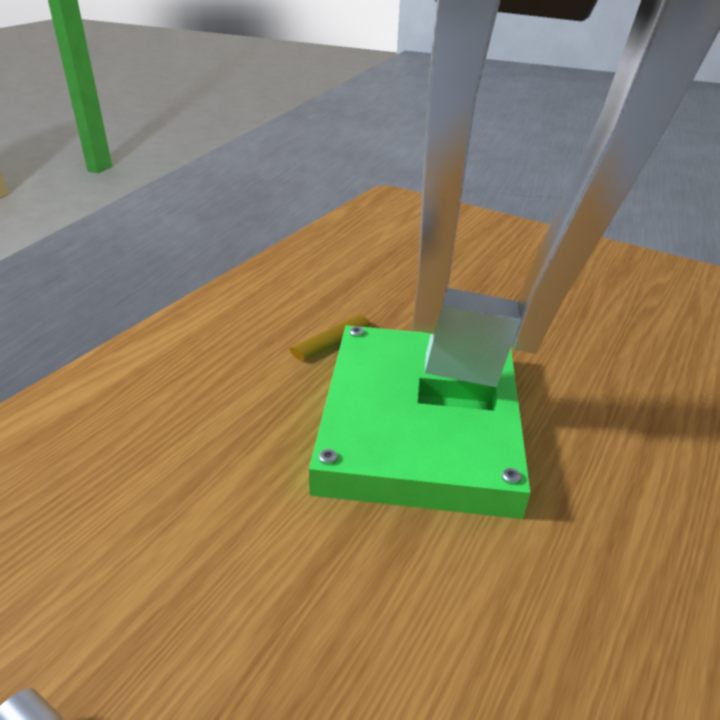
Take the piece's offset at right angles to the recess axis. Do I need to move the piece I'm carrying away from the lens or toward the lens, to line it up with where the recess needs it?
I need to move it toward the lens.

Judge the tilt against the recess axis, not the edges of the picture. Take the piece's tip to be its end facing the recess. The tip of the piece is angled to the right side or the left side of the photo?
It is angled to the left side.

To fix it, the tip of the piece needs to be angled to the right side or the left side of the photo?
It needs to be angled to the right side.
